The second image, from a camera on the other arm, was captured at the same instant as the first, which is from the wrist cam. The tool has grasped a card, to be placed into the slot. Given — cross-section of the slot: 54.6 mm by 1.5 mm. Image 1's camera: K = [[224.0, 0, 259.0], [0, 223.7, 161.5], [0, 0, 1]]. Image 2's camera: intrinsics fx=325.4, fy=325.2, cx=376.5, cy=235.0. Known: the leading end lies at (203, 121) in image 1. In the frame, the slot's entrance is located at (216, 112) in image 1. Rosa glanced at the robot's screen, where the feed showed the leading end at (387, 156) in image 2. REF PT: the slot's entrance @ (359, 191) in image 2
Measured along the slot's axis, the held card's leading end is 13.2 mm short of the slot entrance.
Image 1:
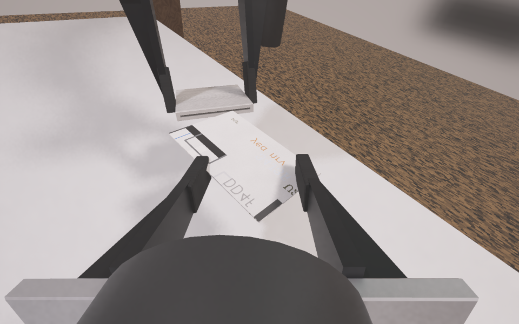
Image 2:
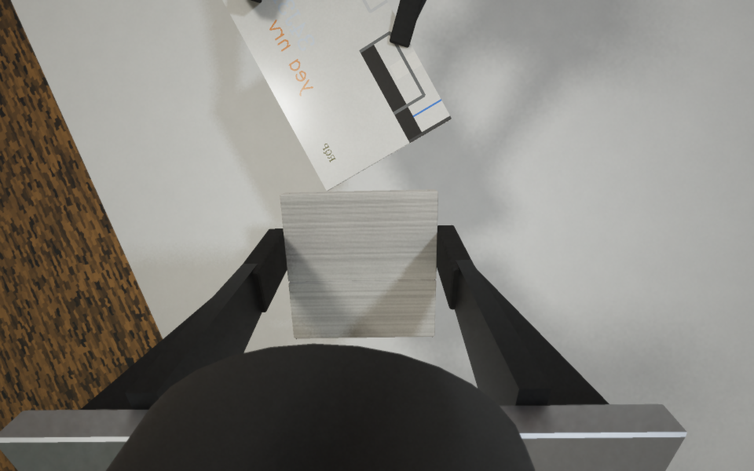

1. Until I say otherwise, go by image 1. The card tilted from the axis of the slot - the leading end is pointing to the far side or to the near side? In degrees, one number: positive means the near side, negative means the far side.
+18.2

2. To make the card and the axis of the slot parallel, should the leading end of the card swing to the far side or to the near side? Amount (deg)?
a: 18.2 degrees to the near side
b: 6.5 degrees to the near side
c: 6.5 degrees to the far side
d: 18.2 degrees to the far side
d

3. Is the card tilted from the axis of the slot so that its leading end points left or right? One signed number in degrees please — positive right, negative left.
-25.2

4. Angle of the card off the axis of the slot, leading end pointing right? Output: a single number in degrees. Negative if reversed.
-25.2

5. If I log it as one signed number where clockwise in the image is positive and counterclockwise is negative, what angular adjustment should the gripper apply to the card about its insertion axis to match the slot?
-2.7°

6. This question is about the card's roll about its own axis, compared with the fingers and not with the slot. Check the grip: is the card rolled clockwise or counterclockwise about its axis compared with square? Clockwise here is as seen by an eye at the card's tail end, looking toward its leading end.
Clockwise
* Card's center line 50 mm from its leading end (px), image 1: (249, 159)
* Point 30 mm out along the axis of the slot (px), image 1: (222, 127)
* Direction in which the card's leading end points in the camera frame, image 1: [-0.69, -0.56, 0.46]
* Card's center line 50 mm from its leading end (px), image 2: (324, 40)
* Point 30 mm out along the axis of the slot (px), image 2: (356, 109)
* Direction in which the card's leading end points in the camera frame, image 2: [0.48, 0.88, 0.00]
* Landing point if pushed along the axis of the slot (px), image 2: (388, 191)
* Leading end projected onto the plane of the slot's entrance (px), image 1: (201, 114)

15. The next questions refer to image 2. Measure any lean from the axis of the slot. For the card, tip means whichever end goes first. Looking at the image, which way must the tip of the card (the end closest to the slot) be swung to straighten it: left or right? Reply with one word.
left
